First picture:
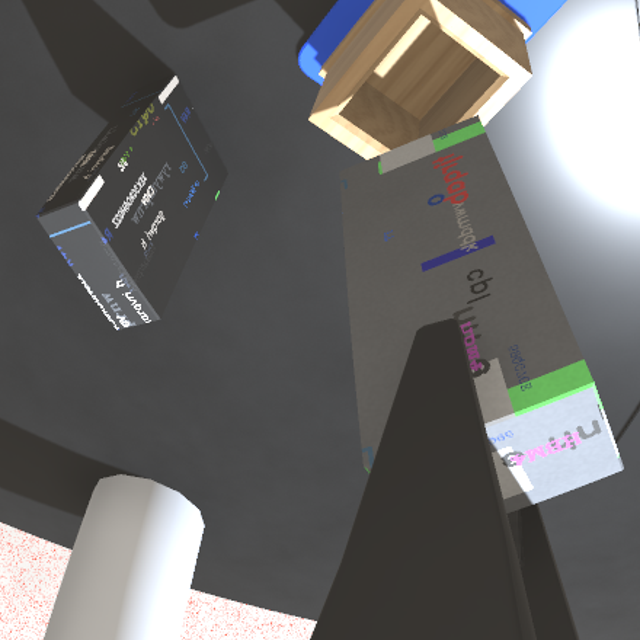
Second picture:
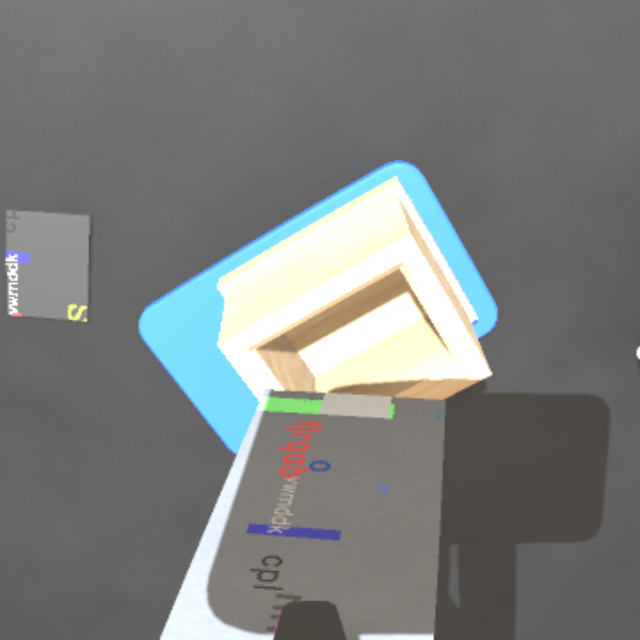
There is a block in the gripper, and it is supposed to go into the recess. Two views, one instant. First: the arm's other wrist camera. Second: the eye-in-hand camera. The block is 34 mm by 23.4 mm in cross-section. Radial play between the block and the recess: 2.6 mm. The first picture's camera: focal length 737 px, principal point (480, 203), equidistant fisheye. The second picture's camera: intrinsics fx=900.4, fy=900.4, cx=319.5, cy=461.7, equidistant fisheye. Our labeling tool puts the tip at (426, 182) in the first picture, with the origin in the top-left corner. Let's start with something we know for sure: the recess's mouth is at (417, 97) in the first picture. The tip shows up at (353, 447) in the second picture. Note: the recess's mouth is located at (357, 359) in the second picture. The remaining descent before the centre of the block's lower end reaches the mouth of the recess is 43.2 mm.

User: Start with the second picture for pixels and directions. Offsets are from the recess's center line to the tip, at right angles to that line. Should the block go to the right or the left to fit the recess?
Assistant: It should go to the right.
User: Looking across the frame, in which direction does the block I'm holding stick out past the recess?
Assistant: To the left.
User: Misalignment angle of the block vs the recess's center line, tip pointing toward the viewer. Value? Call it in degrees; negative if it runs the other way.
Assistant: -3
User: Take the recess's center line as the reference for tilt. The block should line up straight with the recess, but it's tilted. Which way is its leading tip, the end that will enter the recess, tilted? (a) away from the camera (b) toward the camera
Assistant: a
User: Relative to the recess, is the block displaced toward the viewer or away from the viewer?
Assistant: Toward the viewer
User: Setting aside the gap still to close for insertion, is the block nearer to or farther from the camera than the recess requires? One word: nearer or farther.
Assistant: nearer
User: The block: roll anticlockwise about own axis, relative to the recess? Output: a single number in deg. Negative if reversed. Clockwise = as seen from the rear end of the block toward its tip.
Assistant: -31
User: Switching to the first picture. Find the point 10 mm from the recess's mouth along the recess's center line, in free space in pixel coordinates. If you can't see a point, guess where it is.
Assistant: (415, 112)
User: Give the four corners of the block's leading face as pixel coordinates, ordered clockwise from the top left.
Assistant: (341, 171), (476, 116), (506, 193), (380, 243)
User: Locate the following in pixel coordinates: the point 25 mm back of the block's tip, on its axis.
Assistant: (442, 243)
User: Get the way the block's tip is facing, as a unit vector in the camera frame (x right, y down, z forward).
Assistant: [-0.19, -0.53, 0.83]
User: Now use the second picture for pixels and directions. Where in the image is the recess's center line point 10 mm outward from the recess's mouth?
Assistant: (360, 379)
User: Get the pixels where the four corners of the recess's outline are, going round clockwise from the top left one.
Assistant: (254, 352), (400, 271), (457, 366), (318, 440)
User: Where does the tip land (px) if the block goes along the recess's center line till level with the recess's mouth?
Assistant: (343, 348)
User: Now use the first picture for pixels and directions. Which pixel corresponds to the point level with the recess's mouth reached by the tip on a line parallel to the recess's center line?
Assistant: (432, 102)
